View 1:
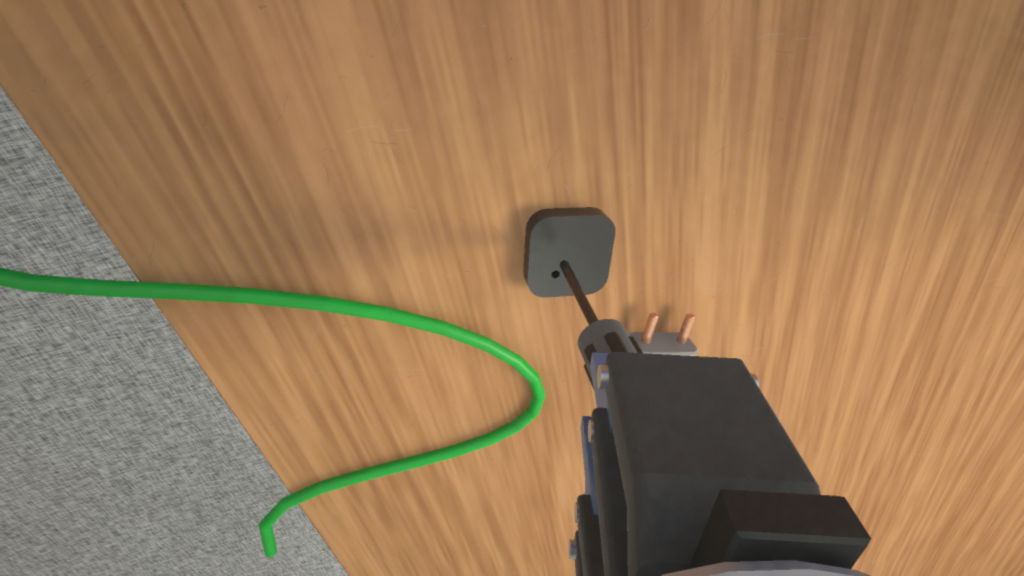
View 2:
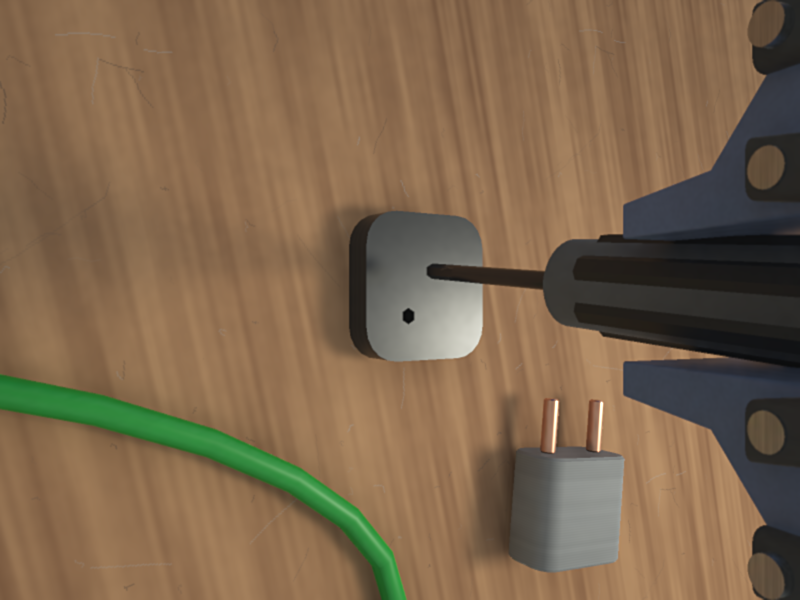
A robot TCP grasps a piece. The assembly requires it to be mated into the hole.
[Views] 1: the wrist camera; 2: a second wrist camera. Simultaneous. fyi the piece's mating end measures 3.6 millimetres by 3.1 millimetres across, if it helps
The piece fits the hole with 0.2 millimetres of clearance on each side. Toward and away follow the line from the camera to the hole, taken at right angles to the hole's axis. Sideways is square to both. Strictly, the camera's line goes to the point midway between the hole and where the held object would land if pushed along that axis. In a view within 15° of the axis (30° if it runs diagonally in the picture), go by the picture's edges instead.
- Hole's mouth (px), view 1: [555, 274]
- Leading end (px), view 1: [563, 263]
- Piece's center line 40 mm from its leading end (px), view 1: [597, 330]
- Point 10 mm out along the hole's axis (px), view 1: [562, 286]
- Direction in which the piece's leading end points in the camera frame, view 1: [-0.18, -0.57, 0.80]
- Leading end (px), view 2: [431, 271]
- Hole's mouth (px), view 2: [408, 316]
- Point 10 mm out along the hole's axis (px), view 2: [432, 316]
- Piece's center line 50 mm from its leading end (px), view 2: [602, 285]
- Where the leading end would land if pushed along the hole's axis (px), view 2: [406, 272]
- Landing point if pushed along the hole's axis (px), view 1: [556, 251]
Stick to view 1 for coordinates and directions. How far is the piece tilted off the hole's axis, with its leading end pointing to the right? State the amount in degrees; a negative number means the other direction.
+2.2
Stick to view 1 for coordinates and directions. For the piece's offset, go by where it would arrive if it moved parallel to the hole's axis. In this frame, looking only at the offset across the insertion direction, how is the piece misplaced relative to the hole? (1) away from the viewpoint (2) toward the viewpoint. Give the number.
2
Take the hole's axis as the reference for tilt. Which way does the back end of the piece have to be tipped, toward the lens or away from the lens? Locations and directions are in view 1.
Toward the lens
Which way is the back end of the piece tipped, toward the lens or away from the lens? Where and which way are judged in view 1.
Away from the lens
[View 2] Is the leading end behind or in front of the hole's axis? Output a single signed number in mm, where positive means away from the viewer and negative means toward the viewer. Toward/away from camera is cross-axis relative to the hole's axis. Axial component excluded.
-0.5
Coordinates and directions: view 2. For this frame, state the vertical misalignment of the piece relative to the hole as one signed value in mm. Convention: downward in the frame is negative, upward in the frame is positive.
+10.7 mm
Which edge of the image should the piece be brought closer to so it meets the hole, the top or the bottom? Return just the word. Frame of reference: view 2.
bottom
